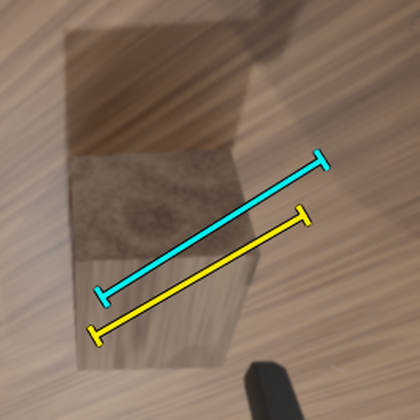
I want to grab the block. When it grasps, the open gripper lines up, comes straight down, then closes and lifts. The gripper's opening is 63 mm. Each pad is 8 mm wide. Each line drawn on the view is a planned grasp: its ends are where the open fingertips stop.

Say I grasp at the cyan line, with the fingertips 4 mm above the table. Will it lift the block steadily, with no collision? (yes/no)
no
